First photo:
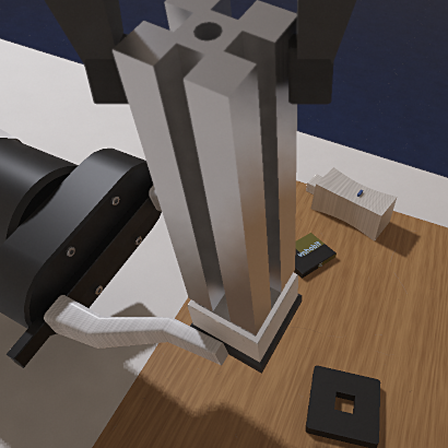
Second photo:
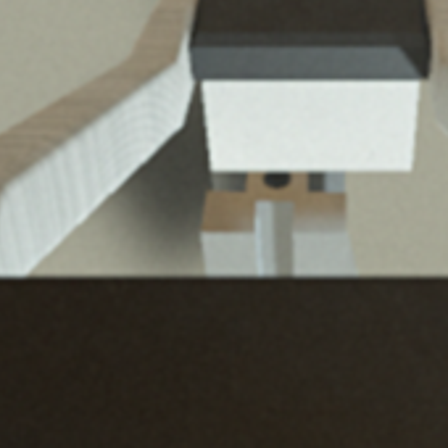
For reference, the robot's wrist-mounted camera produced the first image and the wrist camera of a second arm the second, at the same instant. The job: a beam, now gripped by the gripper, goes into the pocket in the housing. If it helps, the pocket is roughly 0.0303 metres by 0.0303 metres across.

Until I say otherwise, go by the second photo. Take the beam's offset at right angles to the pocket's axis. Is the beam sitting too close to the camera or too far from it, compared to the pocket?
Too far
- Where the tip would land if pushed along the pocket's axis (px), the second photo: x=272, y=83
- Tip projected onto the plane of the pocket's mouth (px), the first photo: x=246, y=312
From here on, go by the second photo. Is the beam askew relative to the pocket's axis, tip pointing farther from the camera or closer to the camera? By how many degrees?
0°
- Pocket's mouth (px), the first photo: x=243, y=289
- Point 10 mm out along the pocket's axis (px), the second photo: x=313, y=142
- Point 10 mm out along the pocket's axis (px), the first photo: x=242, y=279
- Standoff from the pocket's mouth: 27.4 mm
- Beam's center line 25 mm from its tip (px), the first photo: x=238, y=252
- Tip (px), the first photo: x=242, y=283
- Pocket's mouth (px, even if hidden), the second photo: x=312, y=105
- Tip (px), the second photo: x=277, y=178
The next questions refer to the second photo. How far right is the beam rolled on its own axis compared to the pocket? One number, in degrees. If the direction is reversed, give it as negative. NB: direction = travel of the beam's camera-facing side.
0
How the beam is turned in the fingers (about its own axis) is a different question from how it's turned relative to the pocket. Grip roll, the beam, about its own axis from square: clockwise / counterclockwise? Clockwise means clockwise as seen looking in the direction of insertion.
Clockwise
